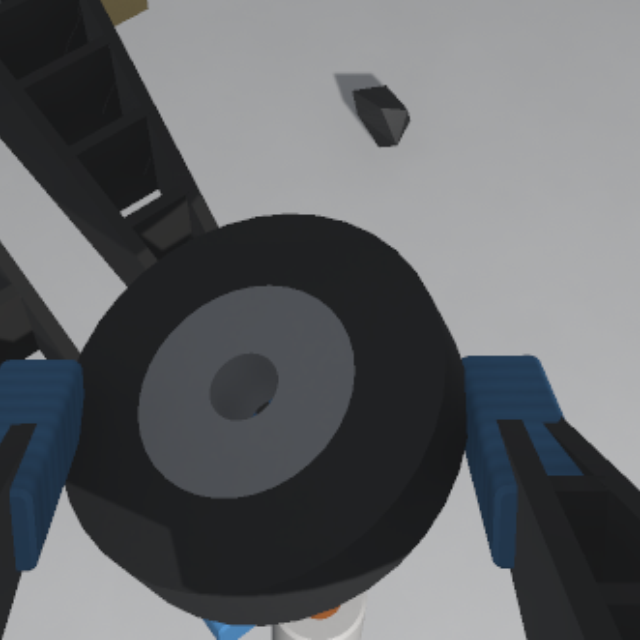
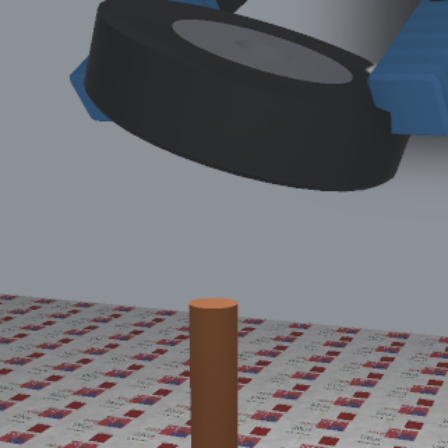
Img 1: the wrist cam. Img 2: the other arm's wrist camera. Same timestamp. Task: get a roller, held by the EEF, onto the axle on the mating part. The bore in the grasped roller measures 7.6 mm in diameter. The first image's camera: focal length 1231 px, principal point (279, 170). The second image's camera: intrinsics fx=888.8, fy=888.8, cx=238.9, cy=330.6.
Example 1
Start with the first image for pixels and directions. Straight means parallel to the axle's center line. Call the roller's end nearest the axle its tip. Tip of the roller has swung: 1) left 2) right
2

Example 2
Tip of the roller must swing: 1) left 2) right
1

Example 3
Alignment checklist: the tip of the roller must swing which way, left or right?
left

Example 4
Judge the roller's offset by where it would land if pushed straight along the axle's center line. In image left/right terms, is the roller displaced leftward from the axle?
Yes

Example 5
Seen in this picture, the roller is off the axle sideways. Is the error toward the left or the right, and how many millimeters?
Toward the left, 6 mm

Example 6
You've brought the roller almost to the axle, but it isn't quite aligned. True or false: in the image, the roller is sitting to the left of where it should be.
True
